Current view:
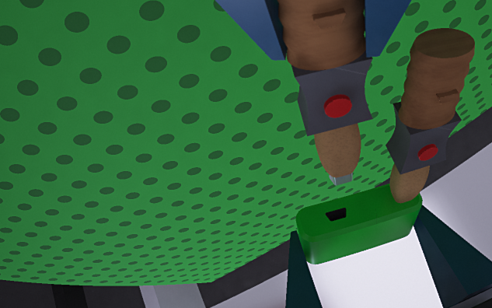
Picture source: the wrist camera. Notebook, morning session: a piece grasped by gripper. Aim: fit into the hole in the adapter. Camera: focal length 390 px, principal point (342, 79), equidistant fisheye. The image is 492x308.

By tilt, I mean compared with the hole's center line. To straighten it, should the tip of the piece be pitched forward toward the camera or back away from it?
The tip should be pitched forward toward the camera.
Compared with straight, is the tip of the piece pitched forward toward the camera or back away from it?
The tip is pitched back away from the camera.
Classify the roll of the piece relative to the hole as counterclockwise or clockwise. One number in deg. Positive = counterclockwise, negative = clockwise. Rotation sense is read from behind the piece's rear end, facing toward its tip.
-3
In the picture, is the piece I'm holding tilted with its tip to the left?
No
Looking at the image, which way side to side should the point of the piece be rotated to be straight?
Left
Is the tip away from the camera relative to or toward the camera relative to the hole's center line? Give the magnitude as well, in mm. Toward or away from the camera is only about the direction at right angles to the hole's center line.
2.8 mm away
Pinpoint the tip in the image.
(342, 179)
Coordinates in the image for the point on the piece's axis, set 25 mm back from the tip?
(337, 140)
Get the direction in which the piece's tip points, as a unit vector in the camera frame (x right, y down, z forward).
[0.06, 0.70, 0.71]
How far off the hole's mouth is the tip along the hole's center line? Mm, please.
25.1 mm
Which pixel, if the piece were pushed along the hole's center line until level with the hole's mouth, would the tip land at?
(340, 209)
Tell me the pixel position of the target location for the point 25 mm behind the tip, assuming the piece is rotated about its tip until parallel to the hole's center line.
(344, 138)
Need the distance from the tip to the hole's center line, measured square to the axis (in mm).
3.2
